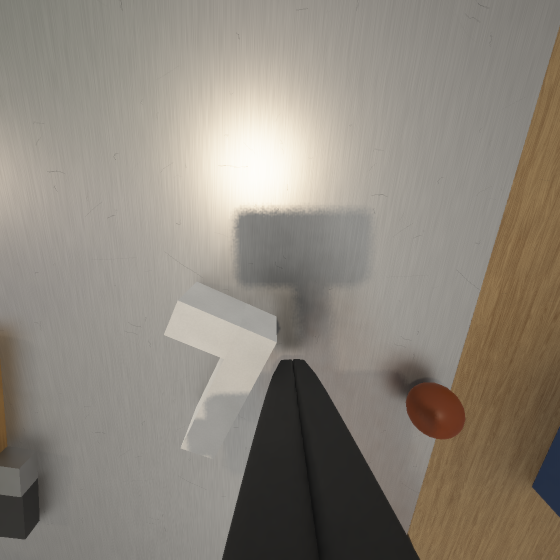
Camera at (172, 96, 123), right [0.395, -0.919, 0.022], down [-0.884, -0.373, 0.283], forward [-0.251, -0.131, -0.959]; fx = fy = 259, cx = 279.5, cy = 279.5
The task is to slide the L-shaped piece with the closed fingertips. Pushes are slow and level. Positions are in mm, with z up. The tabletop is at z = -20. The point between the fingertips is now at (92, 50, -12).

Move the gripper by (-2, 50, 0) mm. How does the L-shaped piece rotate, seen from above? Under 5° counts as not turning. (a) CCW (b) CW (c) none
a

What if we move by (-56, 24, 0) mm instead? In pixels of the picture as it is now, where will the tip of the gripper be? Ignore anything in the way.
(223, 419)

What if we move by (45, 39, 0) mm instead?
(260, 271)
